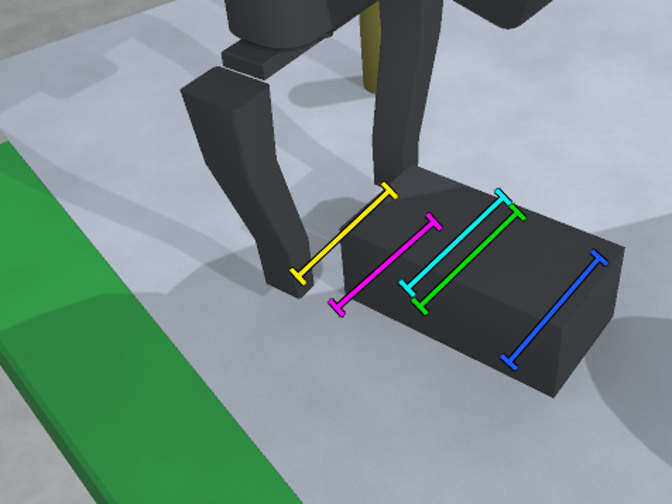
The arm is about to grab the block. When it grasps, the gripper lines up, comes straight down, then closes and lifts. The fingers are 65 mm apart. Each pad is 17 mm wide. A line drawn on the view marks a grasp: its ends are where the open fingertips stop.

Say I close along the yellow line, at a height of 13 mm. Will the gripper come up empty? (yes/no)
yes
